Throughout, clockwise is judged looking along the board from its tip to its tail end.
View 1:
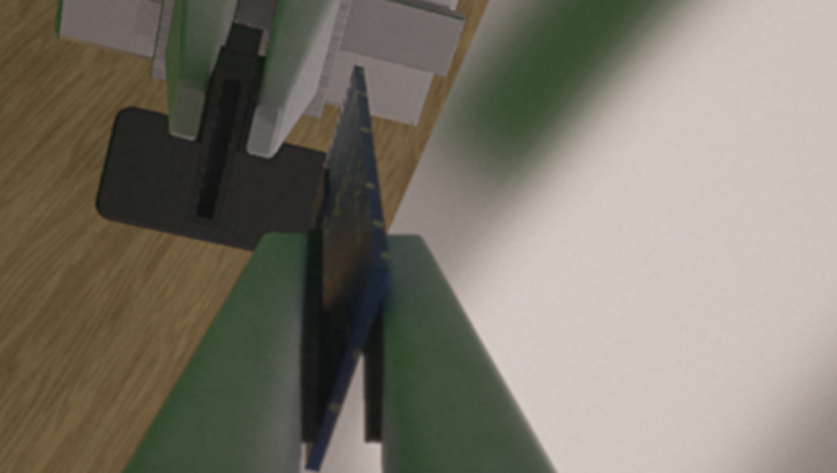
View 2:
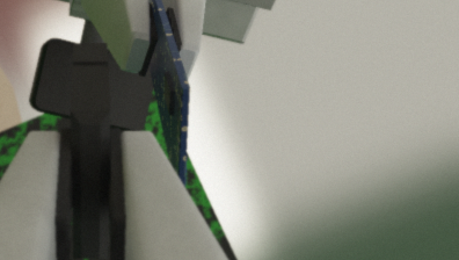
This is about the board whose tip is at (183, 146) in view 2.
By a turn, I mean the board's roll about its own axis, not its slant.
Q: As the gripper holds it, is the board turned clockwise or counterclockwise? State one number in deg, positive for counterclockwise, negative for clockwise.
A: 16

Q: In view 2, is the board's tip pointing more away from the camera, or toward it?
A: toward
